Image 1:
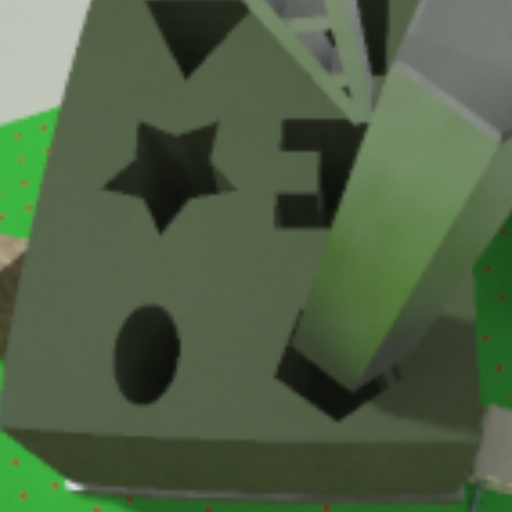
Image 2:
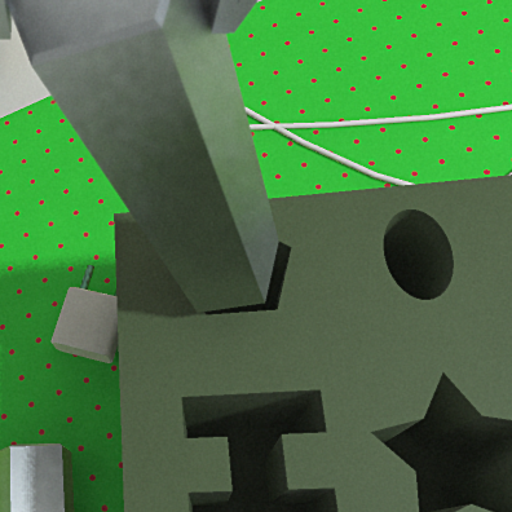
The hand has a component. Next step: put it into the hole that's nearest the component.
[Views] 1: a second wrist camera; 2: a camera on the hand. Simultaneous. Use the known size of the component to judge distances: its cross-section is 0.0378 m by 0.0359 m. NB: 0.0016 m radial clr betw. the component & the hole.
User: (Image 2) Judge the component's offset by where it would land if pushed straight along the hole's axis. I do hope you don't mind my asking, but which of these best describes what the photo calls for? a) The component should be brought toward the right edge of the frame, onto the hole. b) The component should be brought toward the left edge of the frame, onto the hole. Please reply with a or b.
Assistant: a

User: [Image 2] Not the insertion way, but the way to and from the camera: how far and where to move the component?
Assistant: 5 mm farther from the camera

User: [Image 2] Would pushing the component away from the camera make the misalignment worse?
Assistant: No

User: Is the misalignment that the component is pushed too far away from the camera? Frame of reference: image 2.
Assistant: No

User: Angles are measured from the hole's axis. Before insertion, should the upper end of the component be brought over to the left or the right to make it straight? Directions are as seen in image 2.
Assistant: right

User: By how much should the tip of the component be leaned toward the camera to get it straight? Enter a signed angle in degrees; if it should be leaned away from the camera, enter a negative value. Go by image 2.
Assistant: 2°

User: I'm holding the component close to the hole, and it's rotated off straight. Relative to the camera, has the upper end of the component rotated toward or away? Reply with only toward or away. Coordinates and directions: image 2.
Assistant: toward

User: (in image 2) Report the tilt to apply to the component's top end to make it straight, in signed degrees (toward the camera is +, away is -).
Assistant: -2°
